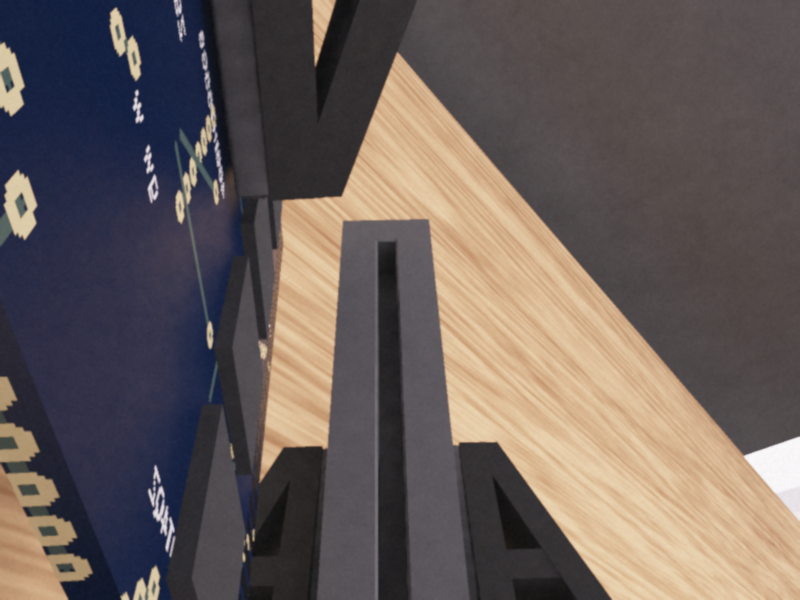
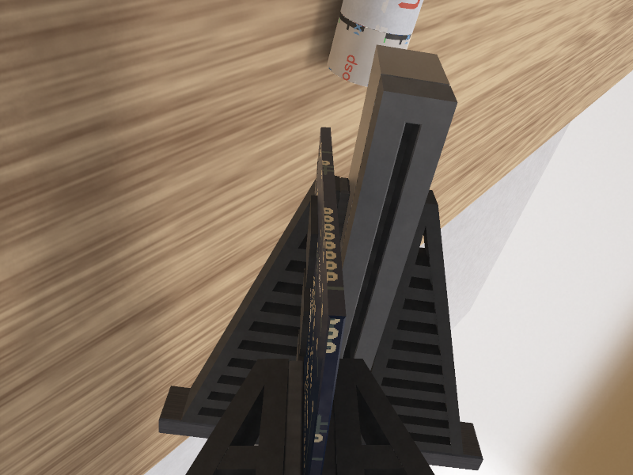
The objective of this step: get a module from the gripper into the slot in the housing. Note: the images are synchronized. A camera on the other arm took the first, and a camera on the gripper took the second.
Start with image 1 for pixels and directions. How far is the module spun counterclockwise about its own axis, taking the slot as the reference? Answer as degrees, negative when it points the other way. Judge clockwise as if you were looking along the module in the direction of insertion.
3

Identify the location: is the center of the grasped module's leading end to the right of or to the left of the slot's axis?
Left

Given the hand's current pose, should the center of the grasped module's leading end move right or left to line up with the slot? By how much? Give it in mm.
12 mm right

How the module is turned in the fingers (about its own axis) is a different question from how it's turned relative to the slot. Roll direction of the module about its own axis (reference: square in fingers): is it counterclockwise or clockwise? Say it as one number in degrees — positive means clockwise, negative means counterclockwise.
5

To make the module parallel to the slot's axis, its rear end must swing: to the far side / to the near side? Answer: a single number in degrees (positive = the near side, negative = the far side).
4

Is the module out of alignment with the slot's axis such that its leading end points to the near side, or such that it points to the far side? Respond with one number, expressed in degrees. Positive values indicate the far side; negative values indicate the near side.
-4

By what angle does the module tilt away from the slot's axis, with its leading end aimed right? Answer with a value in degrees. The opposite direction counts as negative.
-3

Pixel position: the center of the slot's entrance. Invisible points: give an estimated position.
[390, 429]

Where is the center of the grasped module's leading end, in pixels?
[256, 424]

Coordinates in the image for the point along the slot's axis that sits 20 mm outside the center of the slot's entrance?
[385, 268]

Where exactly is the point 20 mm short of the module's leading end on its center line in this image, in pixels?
[230, 237]

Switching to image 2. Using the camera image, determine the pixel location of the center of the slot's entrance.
[373, 268]

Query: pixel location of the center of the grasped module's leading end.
[310, 277]

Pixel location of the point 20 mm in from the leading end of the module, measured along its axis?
[310, 352]

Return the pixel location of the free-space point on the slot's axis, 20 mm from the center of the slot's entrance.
[378, 345]

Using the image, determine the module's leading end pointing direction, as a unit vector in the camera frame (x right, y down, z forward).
[-0.01, -0.55, 0.84]

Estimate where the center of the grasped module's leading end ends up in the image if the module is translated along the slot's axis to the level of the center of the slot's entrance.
[311, 266]

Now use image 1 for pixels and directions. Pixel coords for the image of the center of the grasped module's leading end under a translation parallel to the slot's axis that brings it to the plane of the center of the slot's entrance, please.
[262, 447]
